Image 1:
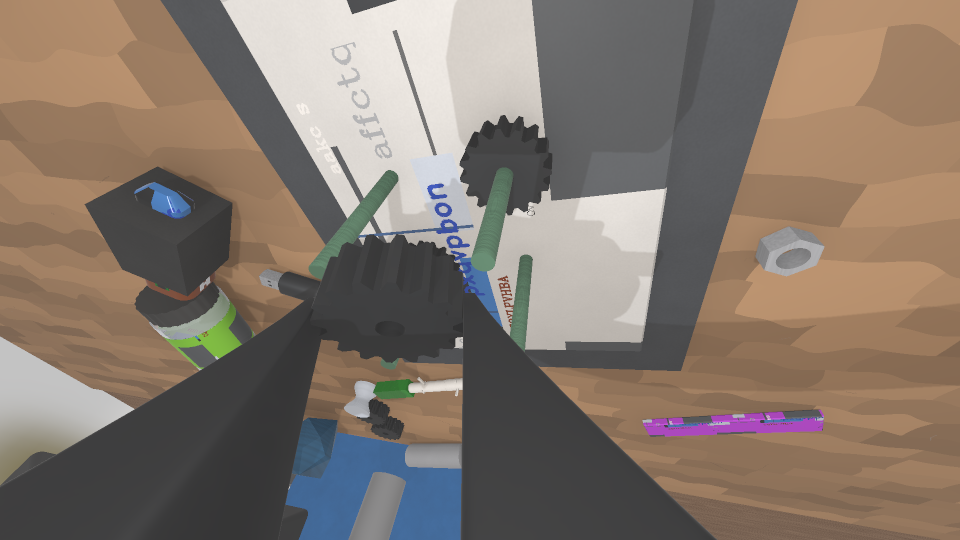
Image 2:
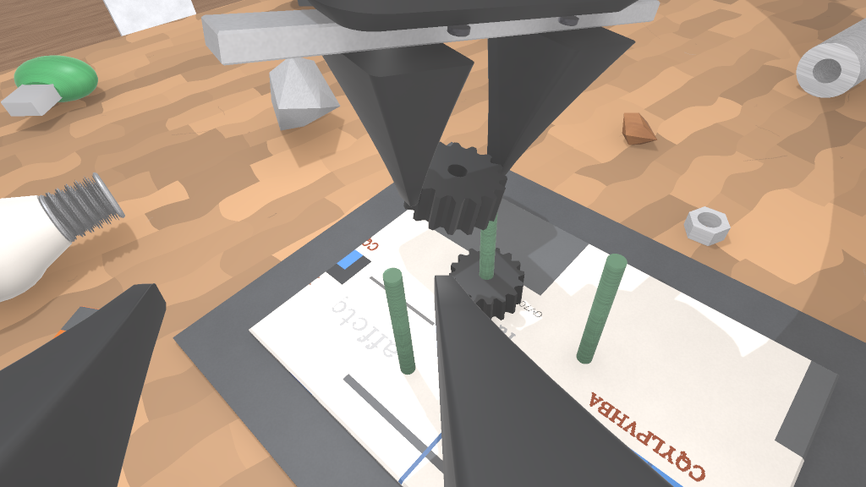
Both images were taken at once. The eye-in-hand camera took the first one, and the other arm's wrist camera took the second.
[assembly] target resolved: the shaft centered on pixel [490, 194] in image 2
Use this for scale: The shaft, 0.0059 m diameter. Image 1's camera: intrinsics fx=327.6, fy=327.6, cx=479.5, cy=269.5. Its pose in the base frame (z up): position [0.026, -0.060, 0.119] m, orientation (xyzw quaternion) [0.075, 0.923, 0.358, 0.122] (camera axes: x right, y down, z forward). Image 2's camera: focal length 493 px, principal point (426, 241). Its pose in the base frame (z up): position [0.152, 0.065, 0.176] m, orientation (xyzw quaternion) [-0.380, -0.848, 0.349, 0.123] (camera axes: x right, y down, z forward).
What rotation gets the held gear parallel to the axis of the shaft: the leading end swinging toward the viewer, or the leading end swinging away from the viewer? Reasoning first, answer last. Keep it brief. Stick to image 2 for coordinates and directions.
If it were straight, the held gear would be seen about 48° from end-on
It's seen about 52° from end-on
Its back end leans 52 - 48 = 4° away from the viewer, so its leading end points toward the viewer
So: away
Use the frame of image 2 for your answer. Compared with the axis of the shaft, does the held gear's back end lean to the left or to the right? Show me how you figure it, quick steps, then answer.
Leading end at (449, 201)
10 mm back along its center line: (456, 176)
If it were straight, that would be at (448, 177)
The difference has a component of 7.1 px to the right
At about 3.29 px/mm, that's 7.1 / 3.29 = 2.2 mm
Its back end leans asin(2.2 / 10) = 13° that way, so its leading end points to the left
So: right
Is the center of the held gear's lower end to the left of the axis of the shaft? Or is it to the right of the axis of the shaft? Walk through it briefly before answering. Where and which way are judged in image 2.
Leading end at (449, 201), shaft at (490, 194)
Gap along the axis ≈ 8.1 mm
Pushed straight on, it lands at (450, 220)
Its miss has a component of 39.8 px to the left
Scale that way ≈ 2.97 px/mm
Offset = 39.8 / 2.97 = 13.4 mm
So: left
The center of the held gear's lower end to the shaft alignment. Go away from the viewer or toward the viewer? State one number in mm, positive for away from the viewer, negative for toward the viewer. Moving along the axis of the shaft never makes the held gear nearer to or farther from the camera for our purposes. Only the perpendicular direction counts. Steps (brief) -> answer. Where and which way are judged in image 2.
Image 2: leading end at (449, 201), shaft at (490, 194)
Image 1: leading end at (397, 283), shaft at (482, 262)
Let g be the gap along the axis, d the offset away from image 2's camera, and s the offset to the right in image 2
s ≈ -13.4 mm
In image 2 it looks -2.9 mm out along the axis: 0.75 g + 0.66 d + 0.03 s = -2.9
In image 1 it looks 9.4 mm out along the axis: 0.68 g - 0.65 d + 0.34 s = 9.4
Solving: g = 8.1 mm, d = -13.0 mm
So: 13.0
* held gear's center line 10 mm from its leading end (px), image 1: (391, 319)
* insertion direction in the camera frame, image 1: [0.17, -0.68, 0.71]
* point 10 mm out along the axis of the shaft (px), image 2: (491, 171)
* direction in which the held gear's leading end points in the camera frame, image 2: [-0.16, 0.71, 0.69]
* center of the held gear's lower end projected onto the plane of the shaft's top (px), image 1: (409, 260)
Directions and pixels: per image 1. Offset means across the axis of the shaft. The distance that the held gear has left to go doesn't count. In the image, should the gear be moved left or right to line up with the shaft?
Right
